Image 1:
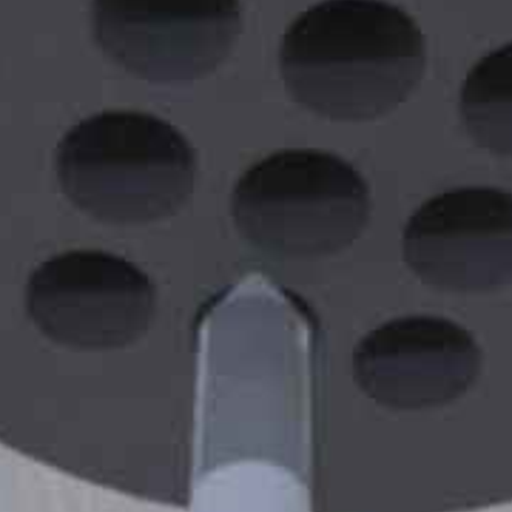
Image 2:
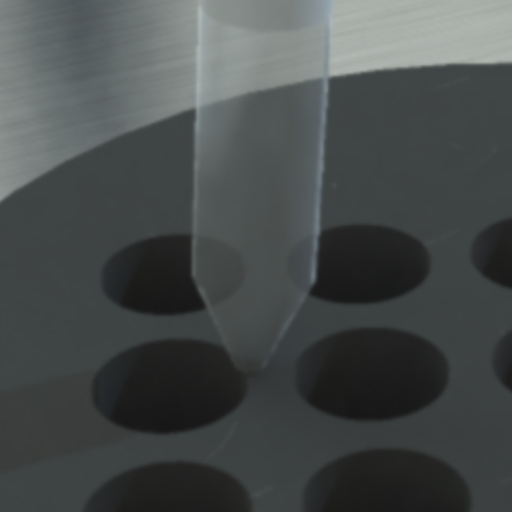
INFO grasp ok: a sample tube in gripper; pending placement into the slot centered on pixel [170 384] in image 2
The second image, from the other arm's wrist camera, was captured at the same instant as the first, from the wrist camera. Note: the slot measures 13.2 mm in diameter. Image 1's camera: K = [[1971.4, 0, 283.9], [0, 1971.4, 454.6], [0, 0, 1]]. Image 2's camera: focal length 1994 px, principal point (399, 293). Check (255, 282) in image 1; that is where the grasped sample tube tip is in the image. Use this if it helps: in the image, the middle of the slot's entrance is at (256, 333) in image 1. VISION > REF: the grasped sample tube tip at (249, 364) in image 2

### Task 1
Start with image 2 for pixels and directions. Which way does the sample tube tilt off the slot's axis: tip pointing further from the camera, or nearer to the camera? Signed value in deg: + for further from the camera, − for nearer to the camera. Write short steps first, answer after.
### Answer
If it were straight, the sample tube would be seen about 54° from end-on
It's seen about 56° from end-on
Its tail end leans 56 - 54 = 2° further from the camera, so its tip points nearer to the camera
Answer: -2
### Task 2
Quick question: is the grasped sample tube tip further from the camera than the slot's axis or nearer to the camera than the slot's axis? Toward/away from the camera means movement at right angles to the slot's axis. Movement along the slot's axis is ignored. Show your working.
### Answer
Image 2: tip at (249, 364), slot at (170, 384)
Image 1: tip at (255, 282), slot at (256, 333)
Let g be the gap along the axis, d the offset away from image 2's camera, and s the offset to the right in image 2
s ≈ 6.7 mm
In image 2 it looks 1.0 mm out along the axis: 0.8 g + 0.59 d - 0.01 s = 1.0
In image 1 it looks -0.1 mm across the axis (right is positive): -0.98 d + 0.21 s = -0.1
Solving: g = 0.2 mm, d = 1.5 mm
Answer: further
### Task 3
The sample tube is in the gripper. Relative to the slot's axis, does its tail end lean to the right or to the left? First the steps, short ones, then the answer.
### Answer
Tip at (249, 364)
30 mm back along its center line: (264, 37)
If it were straight, that would be at (227, 44)
The difference has a component of 38.2 px to the right
At about 13.2 px/mm, that's 38.2 / 13.2 = 2.9 mm
Its tail end leans asin(2.9 / 30) = 6° that way, so its tip points to the left
Answer: right
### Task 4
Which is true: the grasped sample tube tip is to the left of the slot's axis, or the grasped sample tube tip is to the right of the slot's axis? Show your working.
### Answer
Tip at (249, 364), slot at (170, 384)
Gap along the axis ≈ 0.3 mm
Pushed straight in, it lands at (249, 367)
Its miss has a component of 80.6 px to the right
Scale that way ≈ 12.01 px/mm
Offset = 80.6 / 12.01 = 6.7 mm
Answer: right
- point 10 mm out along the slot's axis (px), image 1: (256, 403)
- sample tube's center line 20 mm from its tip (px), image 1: (252, 412)
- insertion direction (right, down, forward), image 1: [-0.01, -0.72, 0.70]
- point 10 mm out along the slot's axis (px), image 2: (160, 285)
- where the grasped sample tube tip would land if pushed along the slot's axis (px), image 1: (255, 281)
